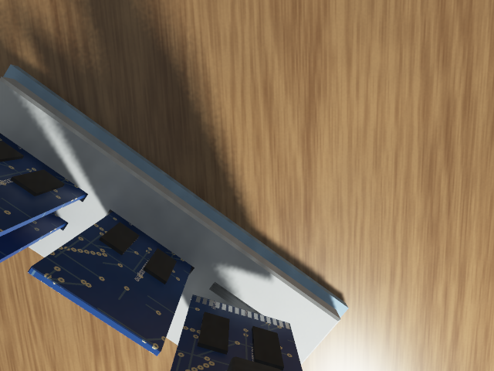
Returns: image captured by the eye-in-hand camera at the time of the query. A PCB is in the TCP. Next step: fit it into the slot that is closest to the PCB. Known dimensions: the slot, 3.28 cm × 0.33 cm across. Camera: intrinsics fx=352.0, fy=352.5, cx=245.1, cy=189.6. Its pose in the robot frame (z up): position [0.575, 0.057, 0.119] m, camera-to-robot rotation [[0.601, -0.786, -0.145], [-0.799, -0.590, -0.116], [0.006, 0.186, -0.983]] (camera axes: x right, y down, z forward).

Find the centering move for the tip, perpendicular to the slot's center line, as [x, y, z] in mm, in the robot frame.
[-2.8, -6.4, 0.0]

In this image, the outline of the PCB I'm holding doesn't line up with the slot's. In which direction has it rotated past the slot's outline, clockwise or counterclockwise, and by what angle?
Counterclockwise, 19°.

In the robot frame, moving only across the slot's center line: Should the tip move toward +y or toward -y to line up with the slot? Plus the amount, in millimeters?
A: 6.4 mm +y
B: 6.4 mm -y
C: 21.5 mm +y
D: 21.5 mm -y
B

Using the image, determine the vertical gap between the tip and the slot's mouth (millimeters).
9.5

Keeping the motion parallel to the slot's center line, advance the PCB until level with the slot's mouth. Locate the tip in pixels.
[241, 295]

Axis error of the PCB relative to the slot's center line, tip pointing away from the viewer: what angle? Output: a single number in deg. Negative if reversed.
2

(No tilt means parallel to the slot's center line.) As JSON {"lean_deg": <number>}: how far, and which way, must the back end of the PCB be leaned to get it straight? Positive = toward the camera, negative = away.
{"lean_deg": -2}

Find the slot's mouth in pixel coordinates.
[251, 312]

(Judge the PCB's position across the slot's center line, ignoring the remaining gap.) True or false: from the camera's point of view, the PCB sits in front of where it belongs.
True

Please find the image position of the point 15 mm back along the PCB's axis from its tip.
[241, 339]

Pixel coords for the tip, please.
[240, 310]

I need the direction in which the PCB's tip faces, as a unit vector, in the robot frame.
[-0.03, -0.01, -1.00]

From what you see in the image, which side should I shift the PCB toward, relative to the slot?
The right

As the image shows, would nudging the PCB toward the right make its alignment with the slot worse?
No

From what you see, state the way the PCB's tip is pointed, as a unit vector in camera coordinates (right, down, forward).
[-0.02, -0.15, 0.99]
